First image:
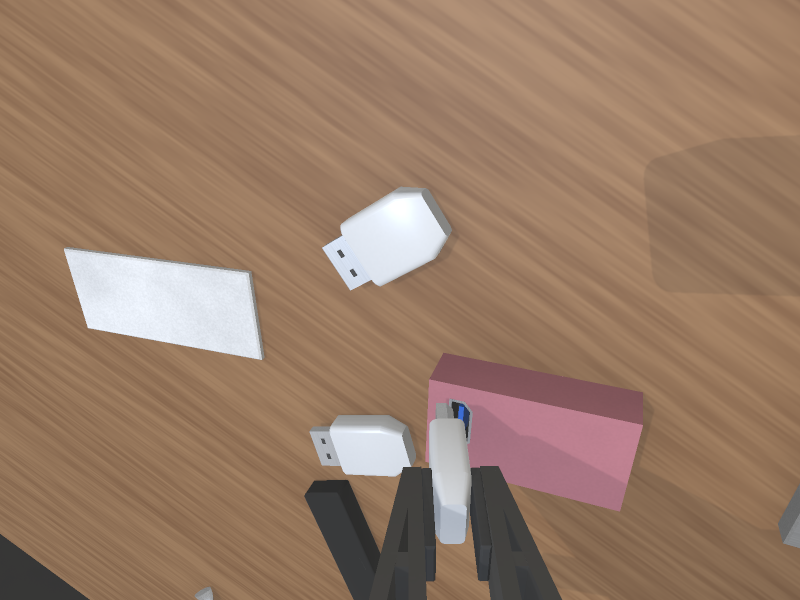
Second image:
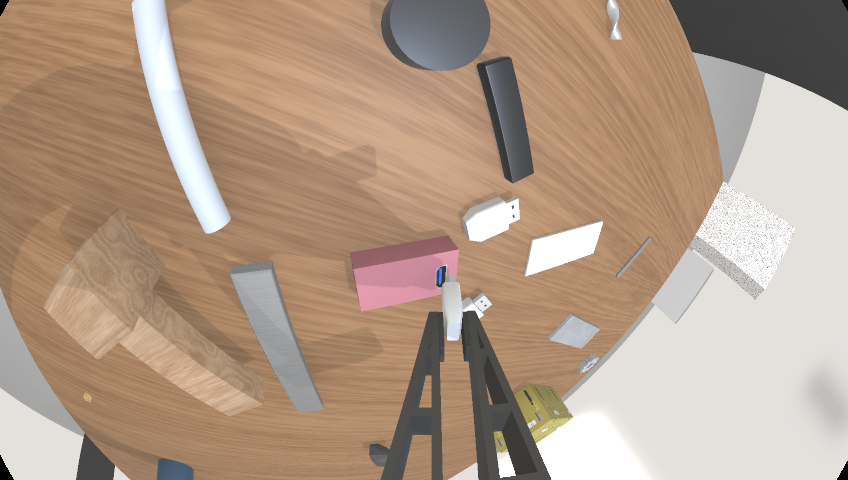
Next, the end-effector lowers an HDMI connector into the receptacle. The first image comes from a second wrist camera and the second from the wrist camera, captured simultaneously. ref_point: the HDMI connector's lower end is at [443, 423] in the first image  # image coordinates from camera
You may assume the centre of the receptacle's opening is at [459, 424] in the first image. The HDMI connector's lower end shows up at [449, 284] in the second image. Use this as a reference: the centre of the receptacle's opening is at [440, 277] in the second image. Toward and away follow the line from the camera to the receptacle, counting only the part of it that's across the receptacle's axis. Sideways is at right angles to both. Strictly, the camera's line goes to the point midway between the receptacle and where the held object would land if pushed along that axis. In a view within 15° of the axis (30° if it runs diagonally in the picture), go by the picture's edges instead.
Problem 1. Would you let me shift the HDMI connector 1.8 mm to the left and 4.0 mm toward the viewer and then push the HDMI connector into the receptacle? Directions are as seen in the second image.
No. Tilt the HDMI connector's rear end 16.5 degrees to the right and 10.2 degrees away from the viewer, pivoting on its tip. Then make that move, and guide it straight in.
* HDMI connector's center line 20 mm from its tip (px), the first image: [449, 479]
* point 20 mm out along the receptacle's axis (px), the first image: [439, 474]
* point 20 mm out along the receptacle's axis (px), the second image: [455, 302]
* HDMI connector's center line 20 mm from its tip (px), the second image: [451, 311]
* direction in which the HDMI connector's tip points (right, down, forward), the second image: [0.01, -0.51, 0.86]
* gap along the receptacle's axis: 4.1 mm
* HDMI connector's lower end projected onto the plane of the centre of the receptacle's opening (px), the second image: [446, 280]
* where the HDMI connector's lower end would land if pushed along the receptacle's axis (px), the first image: [448, 414]
